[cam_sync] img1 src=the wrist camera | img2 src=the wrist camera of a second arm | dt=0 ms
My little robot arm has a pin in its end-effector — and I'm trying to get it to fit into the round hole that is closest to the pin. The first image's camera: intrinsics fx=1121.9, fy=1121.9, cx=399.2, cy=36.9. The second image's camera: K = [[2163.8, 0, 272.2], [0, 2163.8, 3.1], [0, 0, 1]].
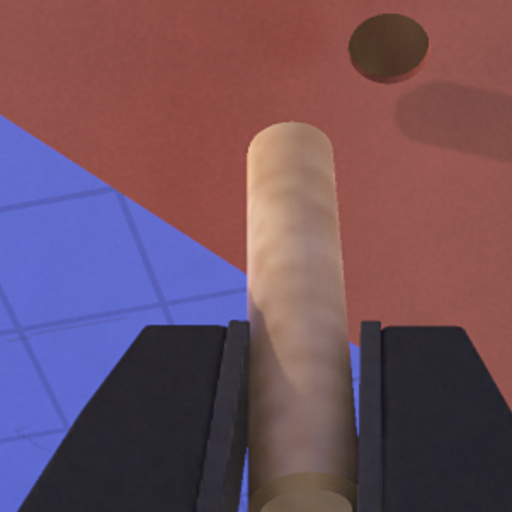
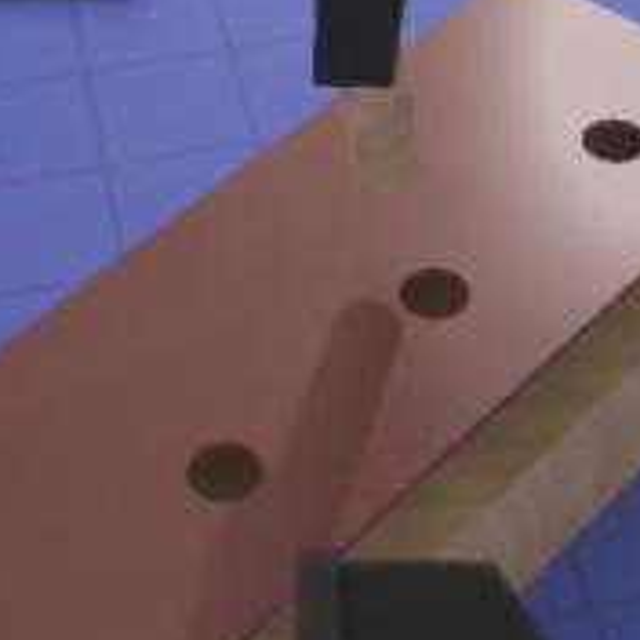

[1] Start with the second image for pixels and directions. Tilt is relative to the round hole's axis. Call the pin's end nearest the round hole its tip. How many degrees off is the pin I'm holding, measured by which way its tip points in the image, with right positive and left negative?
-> 7°
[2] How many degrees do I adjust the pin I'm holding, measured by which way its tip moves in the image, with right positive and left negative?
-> -7°
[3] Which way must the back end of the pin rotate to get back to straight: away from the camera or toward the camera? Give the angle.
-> Away from the camera, 3°
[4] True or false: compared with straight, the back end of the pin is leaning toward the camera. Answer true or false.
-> true
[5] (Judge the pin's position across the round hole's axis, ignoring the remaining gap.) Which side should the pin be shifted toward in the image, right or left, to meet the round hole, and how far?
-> Right, 5.7 mm
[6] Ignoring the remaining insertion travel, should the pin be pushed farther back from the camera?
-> No.
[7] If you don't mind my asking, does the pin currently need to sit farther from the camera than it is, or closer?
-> closer
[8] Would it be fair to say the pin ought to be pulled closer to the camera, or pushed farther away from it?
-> pulled
